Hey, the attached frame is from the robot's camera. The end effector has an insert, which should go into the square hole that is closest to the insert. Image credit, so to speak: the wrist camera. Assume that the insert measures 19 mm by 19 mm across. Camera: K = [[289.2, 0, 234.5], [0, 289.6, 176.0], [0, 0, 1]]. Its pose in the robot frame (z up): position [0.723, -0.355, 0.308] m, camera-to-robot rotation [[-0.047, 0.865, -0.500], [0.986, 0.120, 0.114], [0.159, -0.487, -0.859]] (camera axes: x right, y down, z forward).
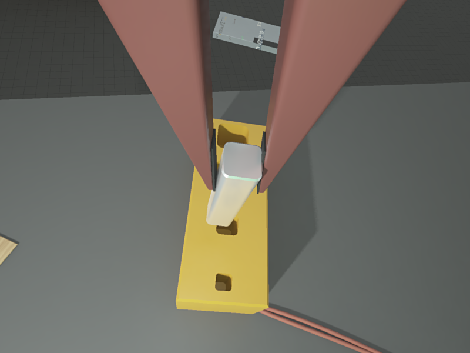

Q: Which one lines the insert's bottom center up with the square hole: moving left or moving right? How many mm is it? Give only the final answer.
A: right, 9.4 mm
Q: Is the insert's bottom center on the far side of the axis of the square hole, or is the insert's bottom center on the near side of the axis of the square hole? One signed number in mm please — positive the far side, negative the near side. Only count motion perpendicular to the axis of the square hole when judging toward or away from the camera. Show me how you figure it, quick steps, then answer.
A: Bottom at (219, 213), square hole at (227, 224)
Gap along the axis ≈ 36.6 mm
Pushed straight in, it lands at (214, 229)
Its miss has a component of 8.9 px to the near side
Scale that way ≈ 1.07 px/mm
Offset = 8.9 / 1.07 = 8.3 mm
Final answer: -8.3
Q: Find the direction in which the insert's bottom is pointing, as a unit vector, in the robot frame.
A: [-0.12, -0.01, -0.99]
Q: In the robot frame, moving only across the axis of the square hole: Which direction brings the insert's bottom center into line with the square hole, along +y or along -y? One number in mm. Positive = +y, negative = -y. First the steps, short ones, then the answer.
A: Move right ≈ 9.4 mm, along [0.25, 0.97, 0.00]
Move to the far side ≈ 8.3 mm, along [-0.97, 0.25, 0.00]
y: 9.4 × 0.97 + 8.3 × 0.25 = 11.2 mm
Final answer: 11.2
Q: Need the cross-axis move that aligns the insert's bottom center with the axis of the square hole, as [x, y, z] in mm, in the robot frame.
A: [-5.7, 11.1, 0.0]
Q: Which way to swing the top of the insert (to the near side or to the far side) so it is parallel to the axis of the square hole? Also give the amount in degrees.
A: far side, 7 deg
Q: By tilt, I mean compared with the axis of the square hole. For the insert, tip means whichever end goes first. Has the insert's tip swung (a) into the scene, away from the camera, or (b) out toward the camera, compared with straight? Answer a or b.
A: a
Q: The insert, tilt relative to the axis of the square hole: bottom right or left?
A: left
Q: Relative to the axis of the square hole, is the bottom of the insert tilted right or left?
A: left
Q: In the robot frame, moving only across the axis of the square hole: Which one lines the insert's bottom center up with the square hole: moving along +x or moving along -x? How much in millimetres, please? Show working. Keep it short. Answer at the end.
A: Move right ≈ 9.4 mm, along [0.25, 0.97, 0.00]
Move to the far side ≈ 8.3 mm, along [-0.97, 0.25, 0.00]
x: 9.4 × 0.25 + 8.3 × -0.97 = -5.7 mm
Final answer: -x, 5.7 mm
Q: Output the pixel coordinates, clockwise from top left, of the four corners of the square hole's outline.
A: (217, 213), (238, 215), (237, 235), (215, 233)
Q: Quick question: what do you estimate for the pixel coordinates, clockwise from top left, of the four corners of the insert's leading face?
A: (209, 201), (231, 203), (229, 225), (206, 223)
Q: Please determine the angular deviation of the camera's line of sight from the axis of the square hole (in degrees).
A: 22 deg
